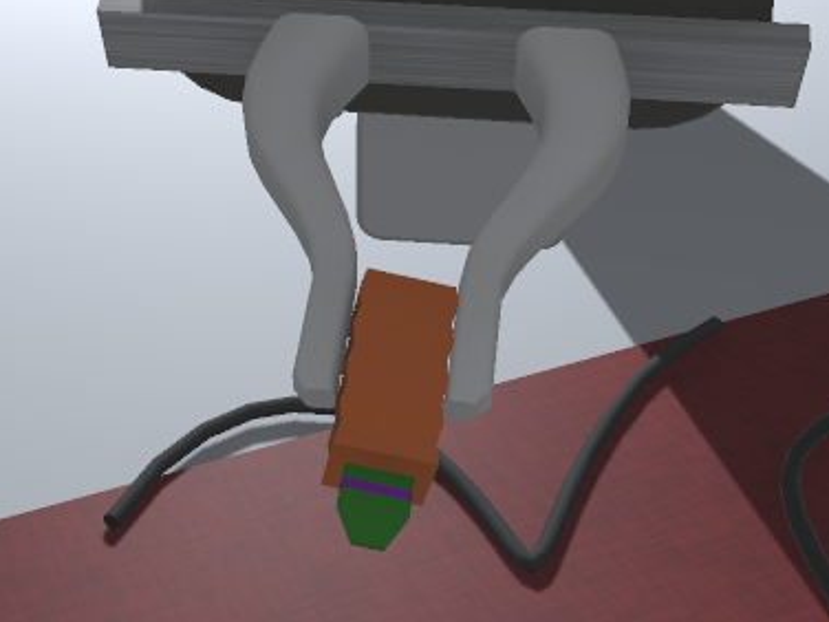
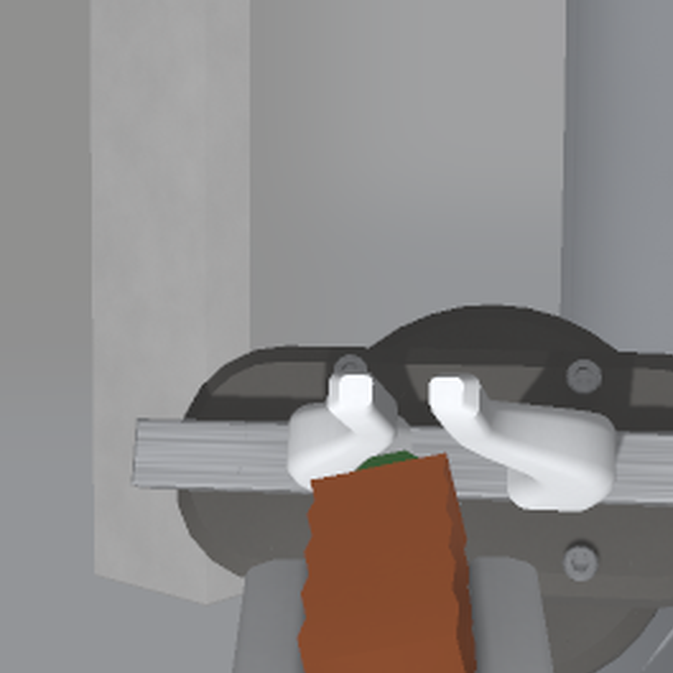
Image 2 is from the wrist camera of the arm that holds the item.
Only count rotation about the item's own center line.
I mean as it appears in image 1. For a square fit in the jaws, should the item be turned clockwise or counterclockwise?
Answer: counterclockwise
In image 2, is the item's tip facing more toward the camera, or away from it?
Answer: away
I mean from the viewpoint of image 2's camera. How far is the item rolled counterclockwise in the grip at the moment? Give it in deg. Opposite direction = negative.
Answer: 12
